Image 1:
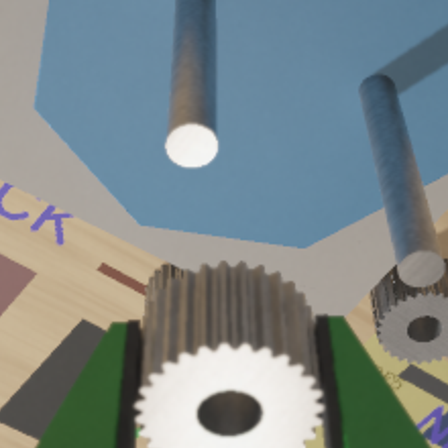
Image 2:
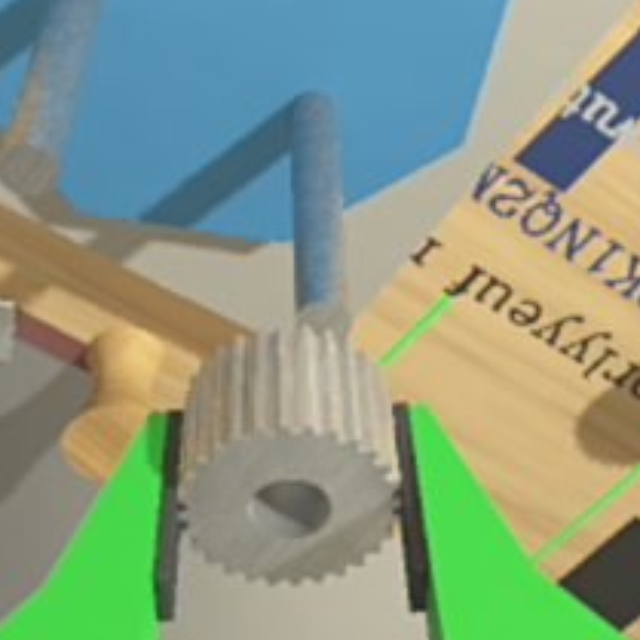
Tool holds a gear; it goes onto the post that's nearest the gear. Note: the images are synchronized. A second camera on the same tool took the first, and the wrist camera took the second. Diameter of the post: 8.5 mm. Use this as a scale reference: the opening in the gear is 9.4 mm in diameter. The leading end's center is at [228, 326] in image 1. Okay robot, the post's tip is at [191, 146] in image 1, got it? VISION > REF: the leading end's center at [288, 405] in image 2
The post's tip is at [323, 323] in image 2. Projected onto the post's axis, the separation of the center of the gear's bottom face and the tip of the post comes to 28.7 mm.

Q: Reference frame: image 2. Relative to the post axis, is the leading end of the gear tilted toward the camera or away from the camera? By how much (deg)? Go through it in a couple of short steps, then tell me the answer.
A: If it were straight, the gear would be seen about 44° from end-on
It's seen about 44° from end-on
Its tail end leans 44 - 44 = 0°
=> 0°
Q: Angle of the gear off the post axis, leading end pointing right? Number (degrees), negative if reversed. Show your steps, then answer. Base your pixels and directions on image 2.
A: Leading end at [288, 405]
10 mm back along its center line: [289, 467]
If it were straight, that would be at [289, 467]
The difference has a component of 0.0 px left
At about 8.62 px/mm, that's 0.0 / 8.62 = 0.0 mm
Its tail end leans asin(0.0 / 10) = 0° that way
=> 0
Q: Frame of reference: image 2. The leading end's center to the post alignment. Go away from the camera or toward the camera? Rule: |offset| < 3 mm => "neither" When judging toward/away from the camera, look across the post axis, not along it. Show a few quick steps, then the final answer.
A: Image 2: leading end at [288, 405], post at [323, 323]
Image 1: leading end at [228, 326], post at [191, 146]
Let g be the gap along the axis, d the offset away from image 2's camera, and s the offset to the right in image 2
s ≈ -5.2 mm
In image 2 it looks 9.5 mm out along the axis: 0.66 g + 0.76 d + 0.02 s = 9.5
In image 1 it looks 26.3 mm out along the axis: 0.58 g - 0.81 d + 0.06 s = 26.3
Solving: g = 28.7 mm, d = -12.3 mm
=> away
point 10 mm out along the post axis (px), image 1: [190, 183]
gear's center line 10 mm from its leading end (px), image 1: [229, 379]
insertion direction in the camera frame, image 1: [-0.04, -0.47, 0.88]
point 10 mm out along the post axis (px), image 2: [326, 371]
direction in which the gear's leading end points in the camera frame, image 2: [-0.04, -0.47, 0.88]
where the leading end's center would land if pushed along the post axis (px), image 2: [285, 258]
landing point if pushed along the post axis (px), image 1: [225, 203]
